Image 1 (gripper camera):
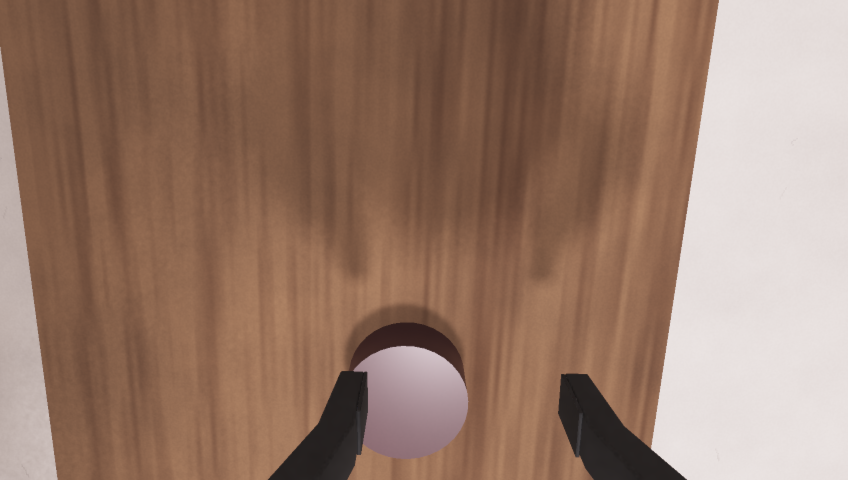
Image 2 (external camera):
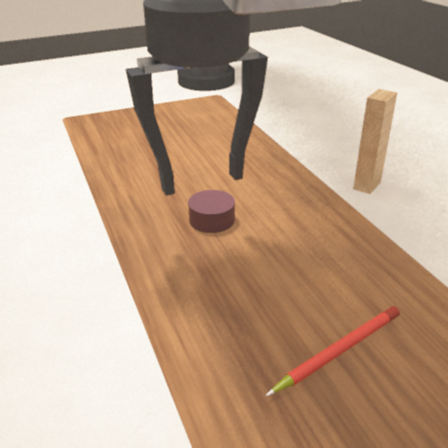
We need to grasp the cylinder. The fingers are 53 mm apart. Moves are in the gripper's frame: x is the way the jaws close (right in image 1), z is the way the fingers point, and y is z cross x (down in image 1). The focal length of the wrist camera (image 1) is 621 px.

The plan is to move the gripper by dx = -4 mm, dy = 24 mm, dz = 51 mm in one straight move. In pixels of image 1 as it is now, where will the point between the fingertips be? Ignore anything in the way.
(442, 383)

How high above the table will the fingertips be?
3 mm

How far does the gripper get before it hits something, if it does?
About 39 mm
